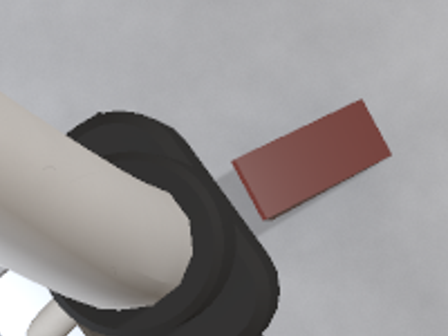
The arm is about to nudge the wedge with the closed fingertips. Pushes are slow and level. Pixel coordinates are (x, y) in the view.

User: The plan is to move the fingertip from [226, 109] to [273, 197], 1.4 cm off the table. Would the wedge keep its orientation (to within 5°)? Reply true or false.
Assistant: false
